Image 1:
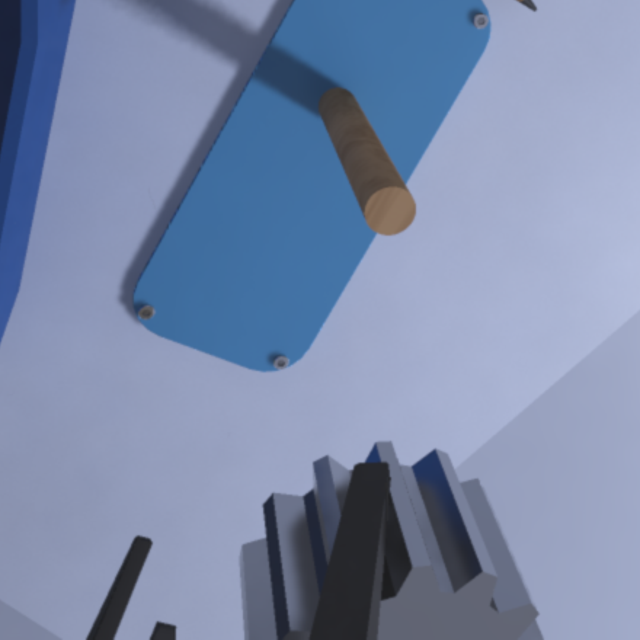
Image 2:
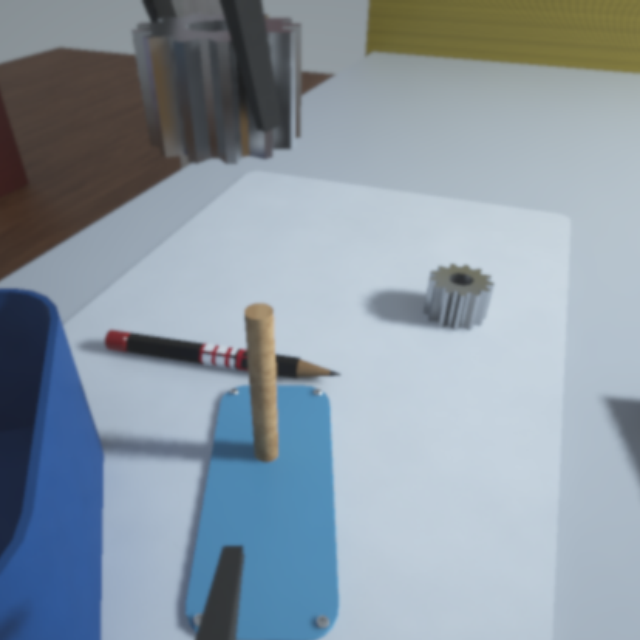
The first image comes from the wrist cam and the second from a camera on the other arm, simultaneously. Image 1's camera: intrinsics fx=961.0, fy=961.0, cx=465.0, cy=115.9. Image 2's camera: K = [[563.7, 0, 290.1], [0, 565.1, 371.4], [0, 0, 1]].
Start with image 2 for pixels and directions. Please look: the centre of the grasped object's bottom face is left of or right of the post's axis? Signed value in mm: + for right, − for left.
-5.7
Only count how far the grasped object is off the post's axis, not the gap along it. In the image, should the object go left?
No
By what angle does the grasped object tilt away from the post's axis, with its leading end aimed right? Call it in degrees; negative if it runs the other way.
0.0
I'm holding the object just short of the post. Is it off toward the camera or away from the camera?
It's off toward the camera.
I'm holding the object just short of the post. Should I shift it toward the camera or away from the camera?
I should shift it away from the camera.
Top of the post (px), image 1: [390, 211]
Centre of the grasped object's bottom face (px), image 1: [370, 552]
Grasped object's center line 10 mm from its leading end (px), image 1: [385, 612]
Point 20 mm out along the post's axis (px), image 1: [413, 257]
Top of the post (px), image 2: [258, 311]
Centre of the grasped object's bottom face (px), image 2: [226, 137]
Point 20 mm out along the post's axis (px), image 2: [255, 256]
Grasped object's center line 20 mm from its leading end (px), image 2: [217, 34]
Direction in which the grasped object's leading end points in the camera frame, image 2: [0.01, 0.77, 0.64]
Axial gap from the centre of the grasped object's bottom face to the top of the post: 62.9 mm
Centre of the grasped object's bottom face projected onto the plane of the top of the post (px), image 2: [243, 358]
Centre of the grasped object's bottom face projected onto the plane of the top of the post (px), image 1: [312, 316]
